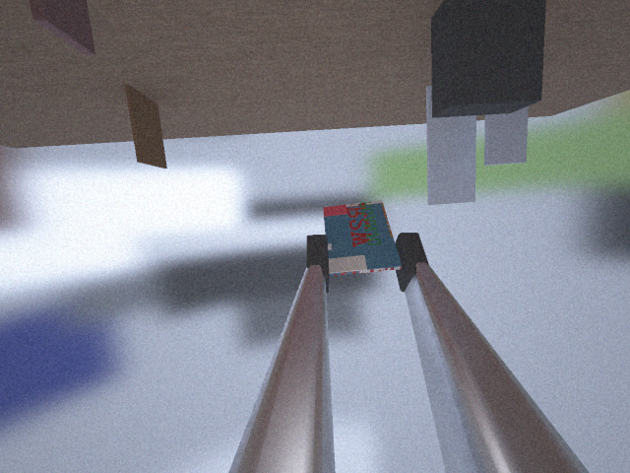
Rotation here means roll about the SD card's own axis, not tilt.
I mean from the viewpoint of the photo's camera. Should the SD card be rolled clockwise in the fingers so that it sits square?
yes
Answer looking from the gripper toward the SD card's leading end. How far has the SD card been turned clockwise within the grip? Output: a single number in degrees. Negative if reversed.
-6
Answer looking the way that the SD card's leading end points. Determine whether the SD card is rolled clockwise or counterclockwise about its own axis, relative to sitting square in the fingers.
counterclockwise
